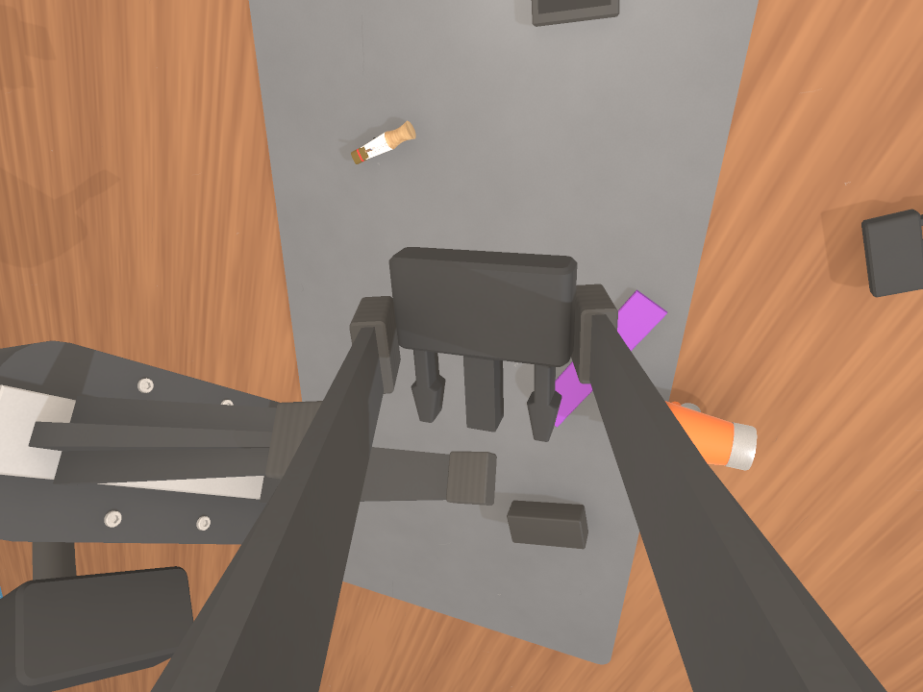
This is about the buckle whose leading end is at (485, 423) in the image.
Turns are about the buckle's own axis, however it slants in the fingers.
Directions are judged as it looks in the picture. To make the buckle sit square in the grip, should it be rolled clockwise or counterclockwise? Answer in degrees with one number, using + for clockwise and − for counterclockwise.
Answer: -19
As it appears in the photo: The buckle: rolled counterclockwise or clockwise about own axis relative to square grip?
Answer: clockwise
